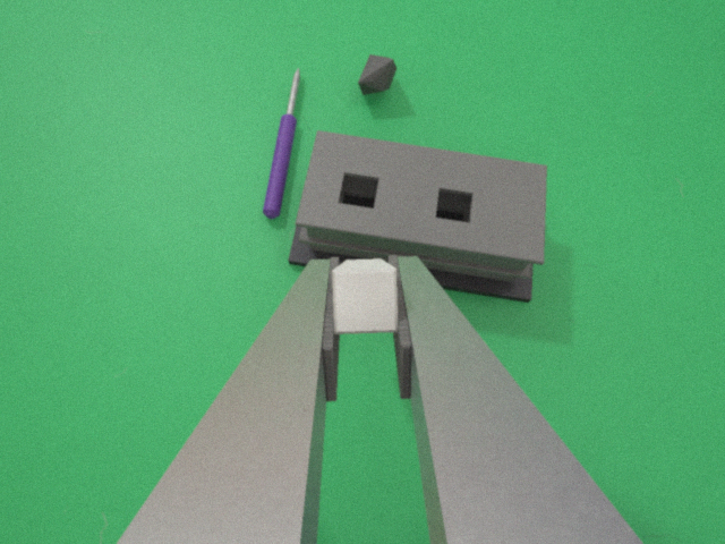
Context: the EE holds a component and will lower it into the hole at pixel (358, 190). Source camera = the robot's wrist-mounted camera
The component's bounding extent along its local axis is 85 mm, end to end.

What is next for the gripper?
Swing the component's top 24 degrees away from the viewer, pivoting on its tip. Twist it 11 degrees clockwise, as seen from its top. Move the component 4.0 mm to the left and 37.2 mm away from the viewer. Then guide it straight in.
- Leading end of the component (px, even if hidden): (364, 276)
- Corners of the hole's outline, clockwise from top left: (344, 172), (379, 177), (373, 208), (337, 203)
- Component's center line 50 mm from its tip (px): (364, 287)
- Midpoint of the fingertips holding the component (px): (364, 278)
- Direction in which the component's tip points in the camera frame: [0.00, -0.05, 1.00]
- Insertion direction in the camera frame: [-0.03, 0.37, 0.93]
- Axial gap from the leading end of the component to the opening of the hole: 2.7 mm
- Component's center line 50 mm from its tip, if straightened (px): (370, 210)
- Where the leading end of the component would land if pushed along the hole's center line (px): (364, 279)
